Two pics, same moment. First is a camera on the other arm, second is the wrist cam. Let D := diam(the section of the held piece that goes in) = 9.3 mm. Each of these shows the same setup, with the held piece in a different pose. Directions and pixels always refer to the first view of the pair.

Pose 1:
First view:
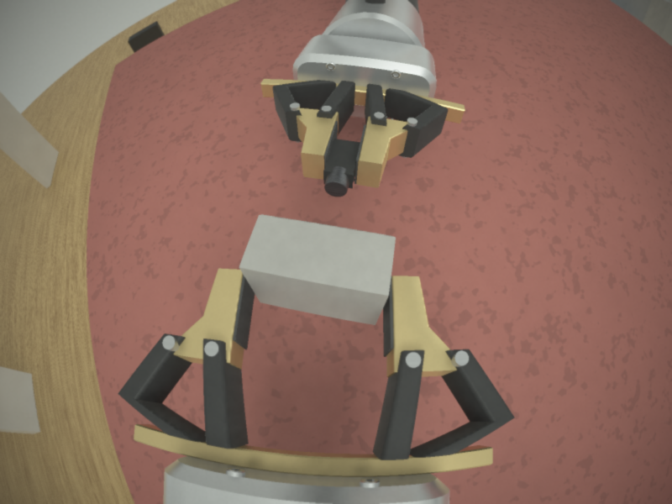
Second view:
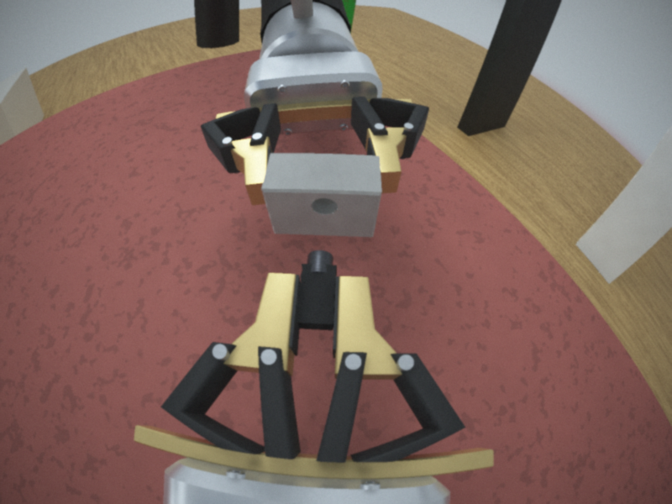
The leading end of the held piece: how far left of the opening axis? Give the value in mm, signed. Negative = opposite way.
0.0
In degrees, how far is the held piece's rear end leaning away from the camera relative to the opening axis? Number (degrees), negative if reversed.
0
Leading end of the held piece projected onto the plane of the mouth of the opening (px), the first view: (323, 237)
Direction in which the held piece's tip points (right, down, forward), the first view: [-0.19, 0.86, -0.48]

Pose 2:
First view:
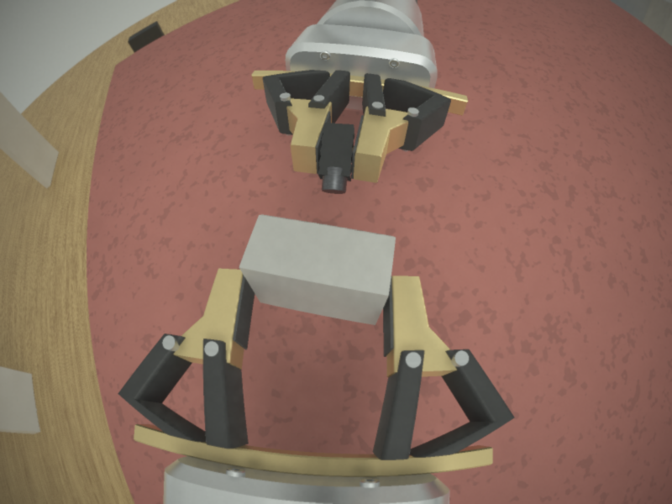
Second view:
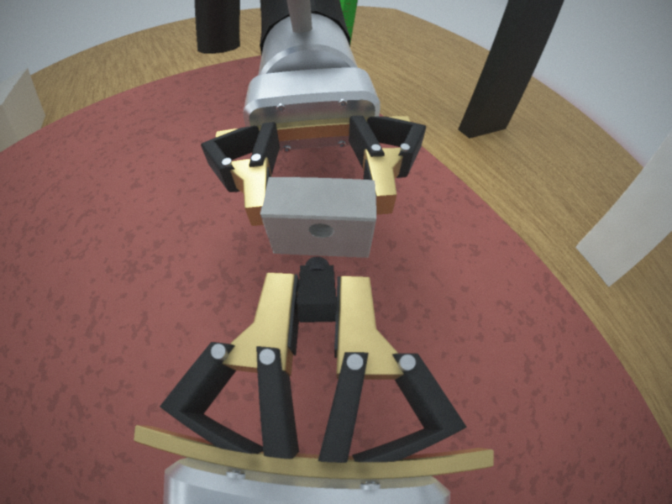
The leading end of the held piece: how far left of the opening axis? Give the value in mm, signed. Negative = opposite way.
0.5
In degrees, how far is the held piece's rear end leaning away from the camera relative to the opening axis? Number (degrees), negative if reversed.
-29
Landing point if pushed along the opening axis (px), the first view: (323, 231)
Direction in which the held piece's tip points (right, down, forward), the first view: [-0.09, 1.00, 0.01]

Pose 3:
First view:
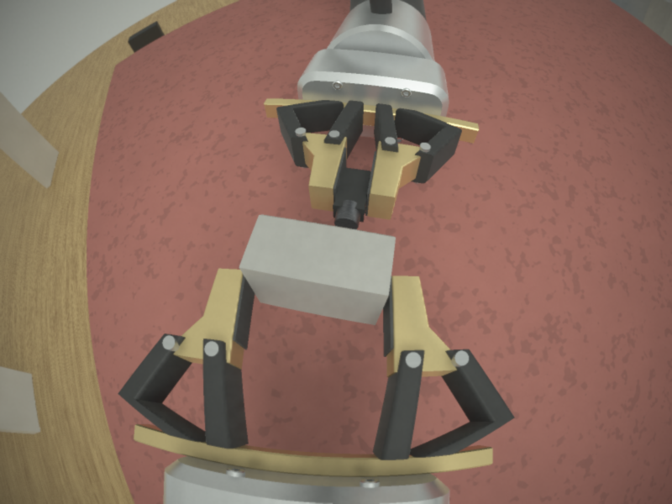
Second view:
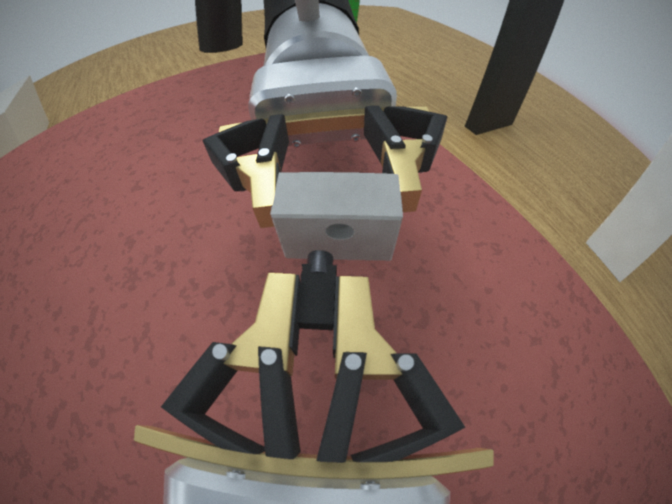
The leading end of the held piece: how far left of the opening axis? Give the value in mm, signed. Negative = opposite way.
-7.0
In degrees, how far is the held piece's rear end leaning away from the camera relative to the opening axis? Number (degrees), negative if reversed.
0
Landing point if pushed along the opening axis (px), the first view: (341, 244)
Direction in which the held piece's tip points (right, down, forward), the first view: [-0.19, 0.86, -0.48]

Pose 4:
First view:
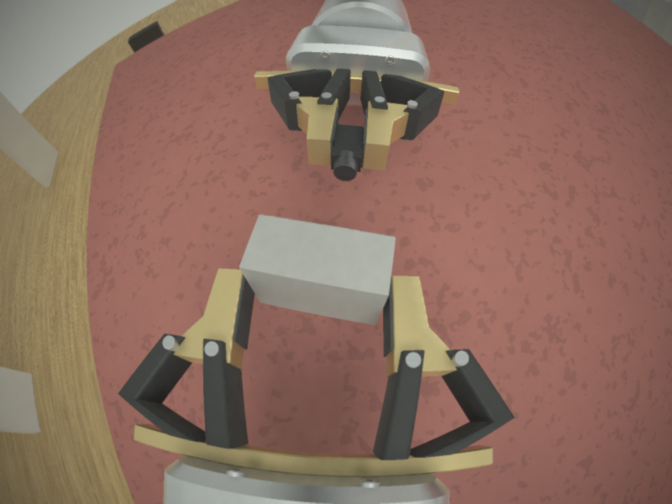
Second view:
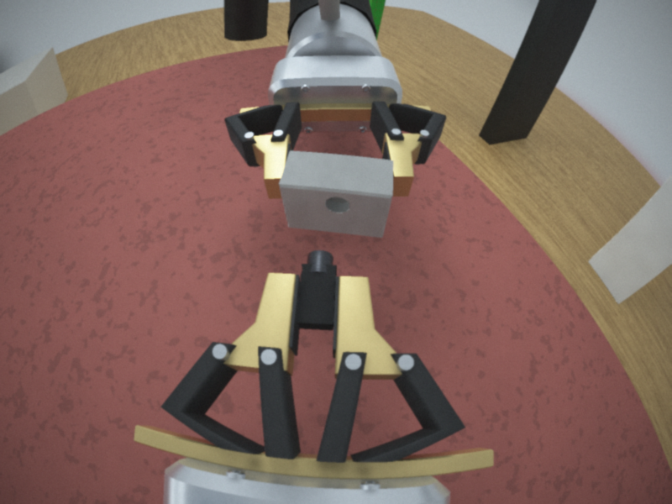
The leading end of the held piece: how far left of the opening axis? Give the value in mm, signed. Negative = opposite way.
-1.9
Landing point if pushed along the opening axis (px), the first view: (330, 231)
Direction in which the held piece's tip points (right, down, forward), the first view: [-0.11, 0.87, -0.48]

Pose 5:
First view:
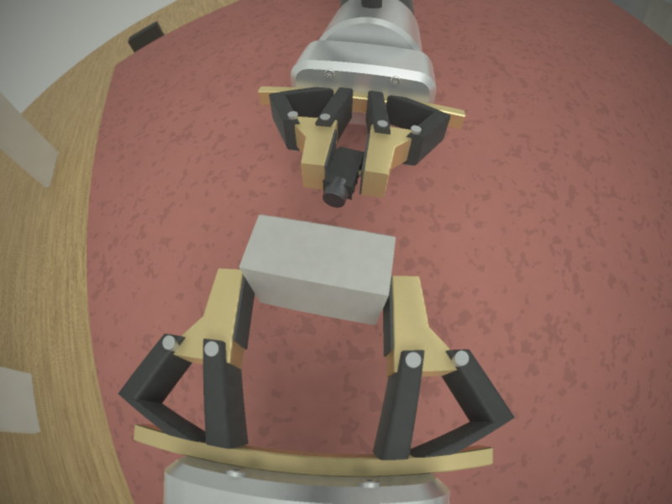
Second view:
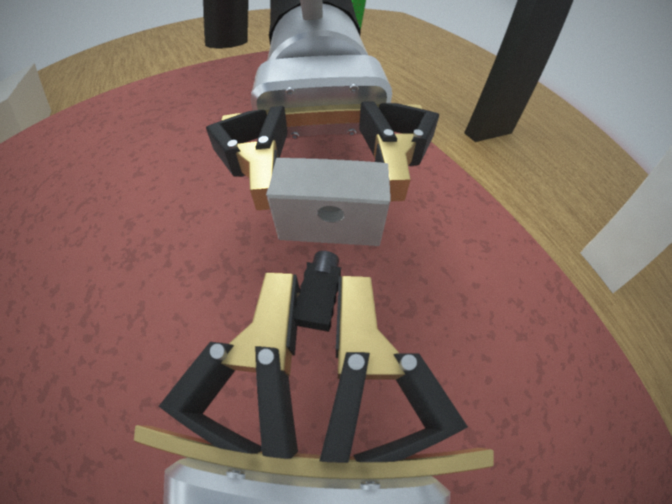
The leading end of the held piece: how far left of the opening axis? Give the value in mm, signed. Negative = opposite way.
-0.2
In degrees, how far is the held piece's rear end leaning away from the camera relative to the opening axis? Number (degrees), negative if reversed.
-3
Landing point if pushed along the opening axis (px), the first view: (323, 239)
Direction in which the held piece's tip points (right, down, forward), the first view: [-0.30, 0.85, -0.44]

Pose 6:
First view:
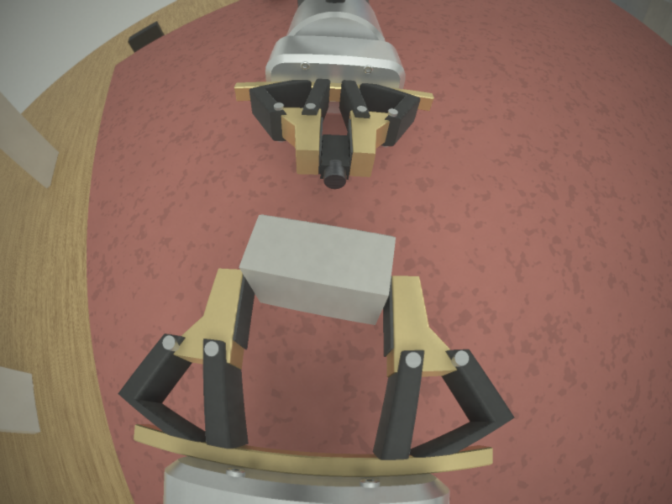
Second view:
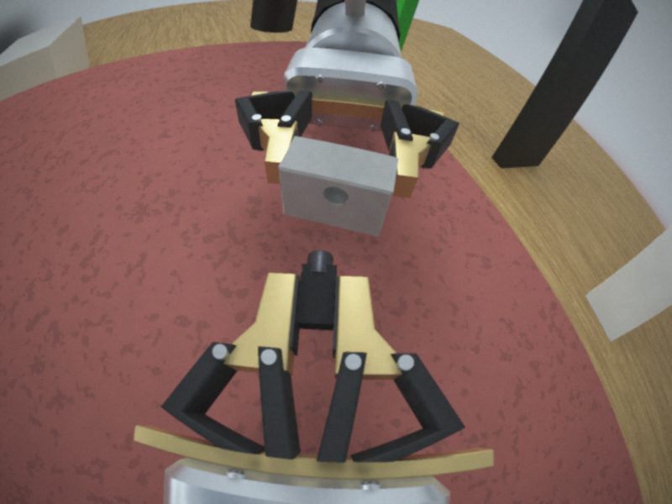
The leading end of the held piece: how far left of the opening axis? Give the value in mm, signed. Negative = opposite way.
1.0
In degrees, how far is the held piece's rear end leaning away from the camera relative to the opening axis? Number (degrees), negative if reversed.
2
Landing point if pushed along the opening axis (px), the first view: (319, 239)
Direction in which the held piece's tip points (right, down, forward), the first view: [0.00, 0.87, -0.50]
